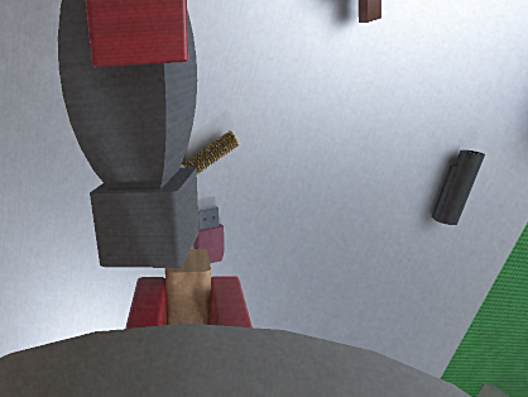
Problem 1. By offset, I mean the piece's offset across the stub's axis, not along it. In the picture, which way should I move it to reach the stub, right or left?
right
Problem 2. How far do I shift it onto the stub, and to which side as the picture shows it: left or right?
8.9 mm to the right
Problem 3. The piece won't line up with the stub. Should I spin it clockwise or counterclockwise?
Spin it 10° counterclockwise.
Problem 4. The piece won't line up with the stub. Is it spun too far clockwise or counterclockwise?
It's spun 10° too far clockwise.
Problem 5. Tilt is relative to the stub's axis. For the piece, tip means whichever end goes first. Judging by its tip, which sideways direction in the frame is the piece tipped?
Right
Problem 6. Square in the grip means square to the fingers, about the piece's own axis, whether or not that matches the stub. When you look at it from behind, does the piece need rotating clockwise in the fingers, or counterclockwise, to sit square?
counterclockwise
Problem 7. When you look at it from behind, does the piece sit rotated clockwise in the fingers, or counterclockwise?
clockwise
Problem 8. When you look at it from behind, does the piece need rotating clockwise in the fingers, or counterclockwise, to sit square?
counterclockwise
